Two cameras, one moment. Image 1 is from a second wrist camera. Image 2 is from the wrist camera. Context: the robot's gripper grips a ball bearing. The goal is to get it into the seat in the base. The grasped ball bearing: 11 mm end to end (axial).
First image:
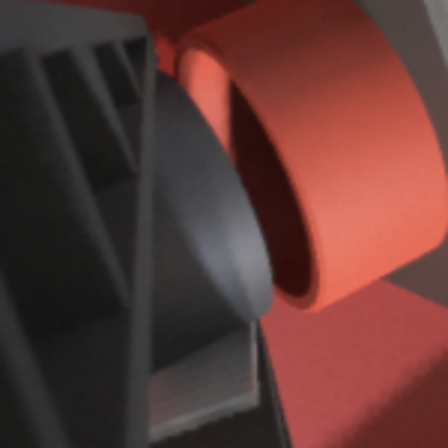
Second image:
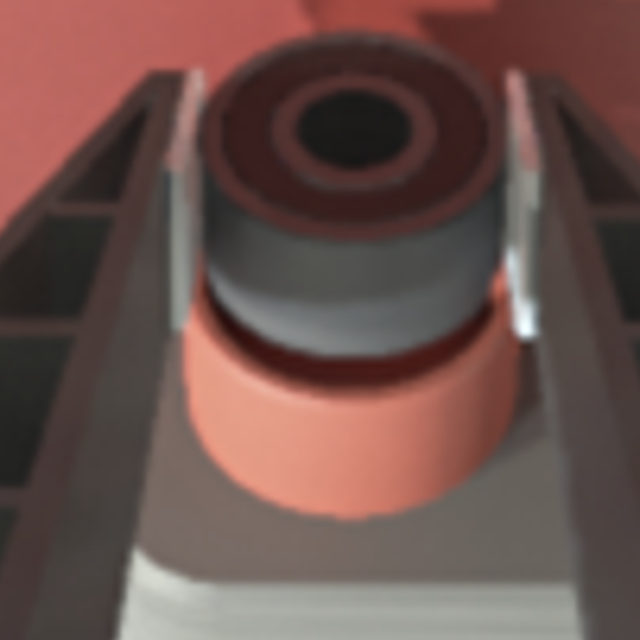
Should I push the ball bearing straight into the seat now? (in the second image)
Yes. It's lined up and straight, so slide it straight in.
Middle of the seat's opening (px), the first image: [241, 173]
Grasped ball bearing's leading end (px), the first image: [204, 191]
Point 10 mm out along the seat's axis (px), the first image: [131, 227]
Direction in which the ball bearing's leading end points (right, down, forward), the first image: [0.87, -0.37, 0.33]
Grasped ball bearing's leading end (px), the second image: [353, 239]
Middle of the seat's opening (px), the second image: [353, 271]
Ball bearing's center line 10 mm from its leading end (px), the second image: [354, 135]
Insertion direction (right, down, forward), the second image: [-0.01, 0.81, 0.59]
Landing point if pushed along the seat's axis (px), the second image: [353, 273]
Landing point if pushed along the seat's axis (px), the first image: [242, 173]
